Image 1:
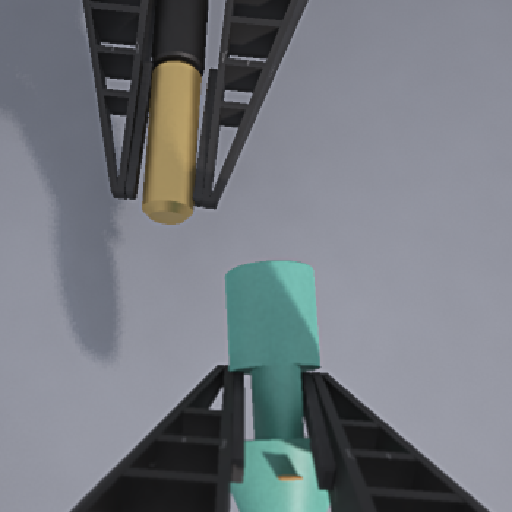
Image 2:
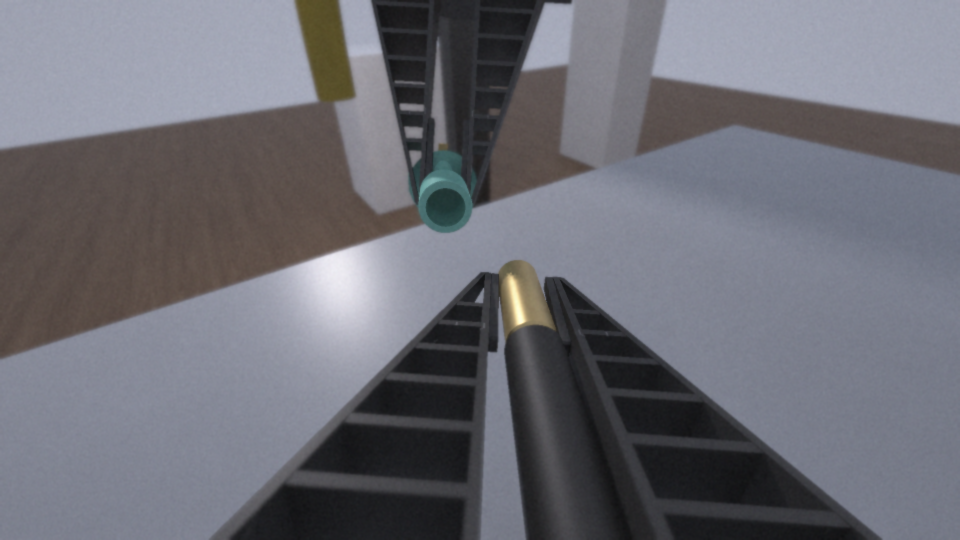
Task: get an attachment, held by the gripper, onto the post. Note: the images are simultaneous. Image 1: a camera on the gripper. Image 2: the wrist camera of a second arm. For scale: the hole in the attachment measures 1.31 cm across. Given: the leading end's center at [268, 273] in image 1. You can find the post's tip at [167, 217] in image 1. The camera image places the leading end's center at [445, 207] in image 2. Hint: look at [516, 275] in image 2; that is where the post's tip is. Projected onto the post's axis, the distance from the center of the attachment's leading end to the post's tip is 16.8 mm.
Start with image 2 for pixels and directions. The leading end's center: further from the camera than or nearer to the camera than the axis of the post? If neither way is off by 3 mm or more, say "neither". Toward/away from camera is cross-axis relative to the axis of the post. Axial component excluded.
nearer
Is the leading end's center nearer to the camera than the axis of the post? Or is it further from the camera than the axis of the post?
nearer
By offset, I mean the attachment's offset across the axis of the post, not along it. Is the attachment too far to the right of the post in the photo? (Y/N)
N
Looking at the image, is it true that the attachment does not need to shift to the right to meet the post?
No
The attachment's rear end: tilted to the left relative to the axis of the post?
yes
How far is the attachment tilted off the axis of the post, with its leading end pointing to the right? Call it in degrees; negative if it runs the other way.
6
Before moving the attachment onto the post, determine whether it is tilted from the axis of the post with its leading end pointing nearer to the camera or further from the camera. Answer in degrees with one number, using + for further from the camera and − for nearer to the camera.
1
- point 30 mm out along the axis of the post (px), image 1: [158, 343]
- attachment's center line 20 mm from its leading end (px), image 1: [274, 370]
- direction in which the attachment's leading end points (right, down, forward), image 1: [-0.04, -0.99, 0.16]
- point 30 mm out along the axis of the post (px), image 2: [508, 242]
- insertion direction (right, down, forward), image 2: [0.02, 0.41, -0.91]
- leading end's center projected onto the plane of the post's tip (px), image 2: [441, 223]
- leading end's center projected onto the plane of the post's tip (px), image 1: [272, 194]
